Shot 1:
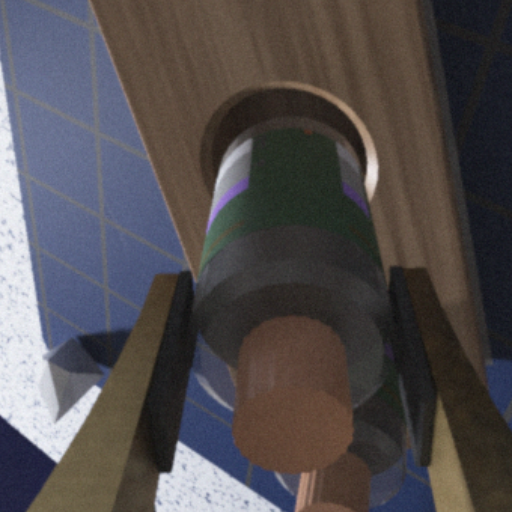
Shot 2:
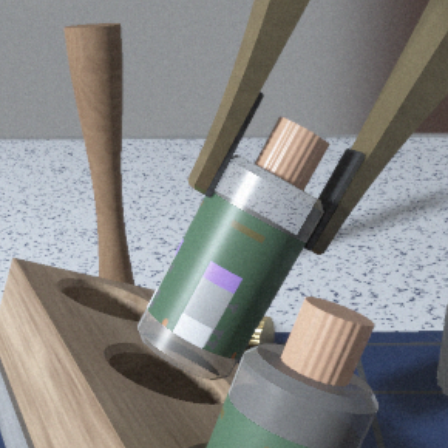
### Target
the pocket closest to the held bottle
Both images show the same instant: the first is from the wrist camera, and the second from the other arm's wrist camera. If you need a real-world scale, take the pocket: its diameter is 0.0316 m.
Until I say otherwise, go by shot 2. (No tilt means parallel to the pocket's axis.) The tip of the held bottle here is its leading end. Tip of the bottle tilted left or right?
Left
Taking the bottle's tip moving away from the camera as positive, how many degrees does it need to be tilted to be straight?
3°
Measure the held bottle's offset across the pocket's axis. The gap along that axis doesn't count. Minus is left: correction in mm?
-1 mm
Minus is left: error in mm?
1 mm
